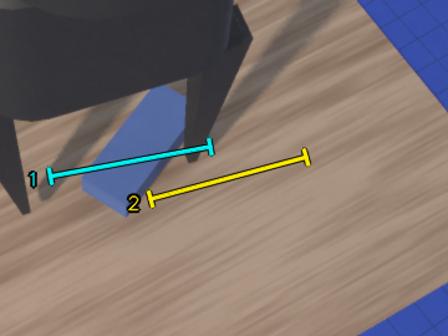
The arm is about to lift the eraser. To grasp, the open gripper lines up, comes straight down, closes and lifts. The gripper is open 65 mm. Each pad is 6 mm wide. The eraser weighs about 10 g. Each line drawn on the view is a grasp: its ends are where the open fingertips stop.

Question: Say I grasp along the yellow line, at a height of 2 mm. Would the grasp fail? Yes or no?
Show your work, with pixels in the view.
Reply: Open fingertips: (150, 199) and (306, 157)
Way in: a finger hits the eraser at (141, 184).
Answer: Yes
